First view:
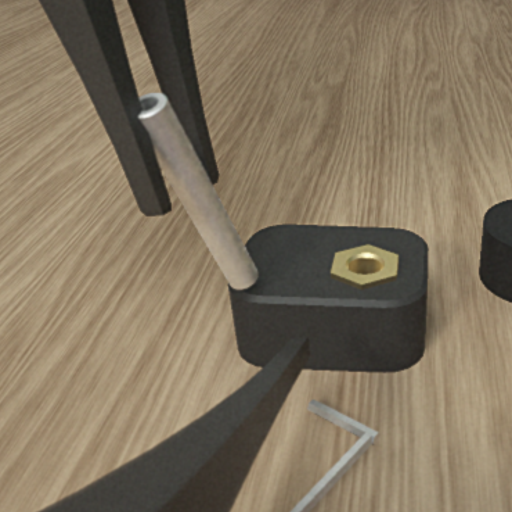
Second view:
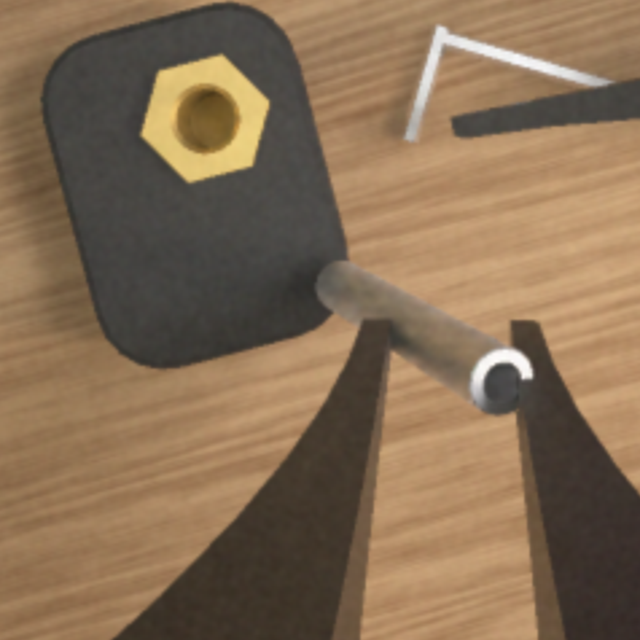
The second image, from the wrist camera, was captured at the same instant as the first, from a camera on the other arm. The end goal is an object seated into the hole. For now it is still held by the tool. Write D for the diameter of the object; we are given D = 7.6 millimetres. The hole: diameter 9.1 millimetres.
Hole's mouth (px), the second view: [205, 118]
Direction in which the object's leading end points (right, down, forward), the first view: [0.16, 0.64, 0.75]
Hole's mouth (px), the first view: [365, 263]
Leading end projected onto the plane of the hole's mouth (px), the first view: [245, 287]
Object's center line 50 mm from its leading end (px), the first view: [154, 116]

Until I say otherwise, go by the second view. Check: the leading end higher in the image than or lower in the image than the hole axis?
Lower
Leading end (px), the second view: [340, 285]
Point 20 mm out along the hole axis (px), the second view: [187, 114]

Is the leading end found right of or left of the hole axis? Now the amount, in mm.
Right, 20.5 mm

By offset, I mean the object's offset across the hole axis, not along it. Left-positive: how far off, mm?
-20.5 mm

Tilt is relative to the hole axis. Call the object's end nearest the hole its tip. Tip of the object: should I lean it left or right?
Right.
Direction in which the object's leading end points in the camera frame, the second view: [-0.33, -0.12, 0.94]
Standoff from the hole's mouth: 3.2 mm
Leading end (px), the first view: [243, 277]

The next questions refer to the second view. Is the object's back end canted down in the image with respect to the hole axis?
Yes

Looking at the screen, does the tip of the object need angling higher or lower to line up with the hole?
Lower
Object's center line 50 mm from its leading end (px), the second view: [490, 375]
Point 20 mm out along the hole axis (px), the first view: [363, 196]
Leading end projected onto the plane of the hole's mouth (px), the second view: [340, 283]
